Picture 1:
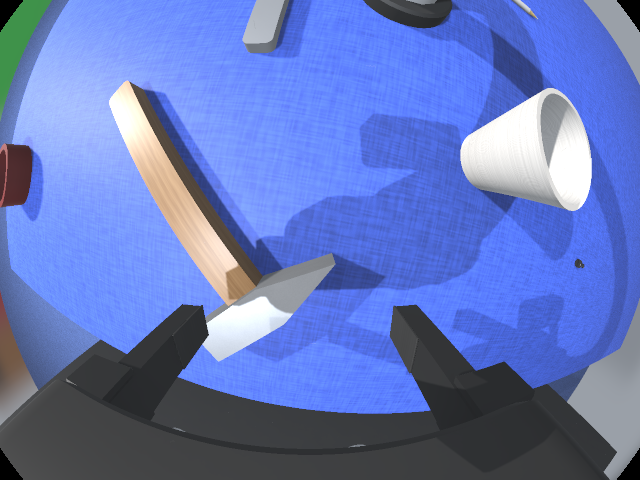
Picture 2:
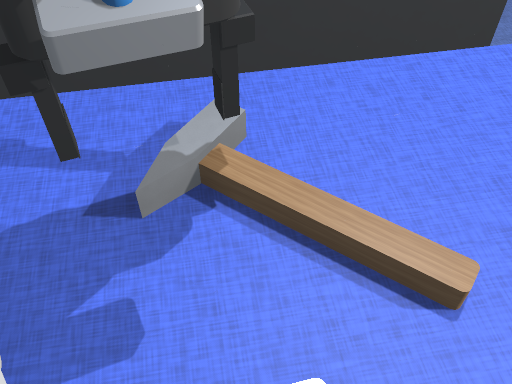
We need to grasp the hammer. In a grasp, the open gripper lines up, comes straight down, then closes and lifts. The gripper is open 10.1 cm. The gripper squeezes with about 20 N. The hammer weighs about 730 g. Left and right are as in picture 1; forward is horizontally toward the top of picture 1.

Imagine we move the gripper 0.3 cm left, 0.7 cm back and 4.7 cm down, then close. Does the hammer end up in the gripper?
No.

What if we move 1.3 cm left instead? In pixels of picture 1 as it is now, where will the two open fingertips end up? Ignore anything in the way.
[186, 318] and [368, 322]

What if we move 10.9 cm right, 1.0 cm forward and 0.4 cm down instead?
[404, 300] and [525, 284]

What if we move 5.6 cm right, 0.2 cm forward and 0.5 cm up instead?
[305, 326] and [479, 310]

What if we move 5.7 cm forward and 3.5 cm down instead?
[219, 211] and [380, 208]
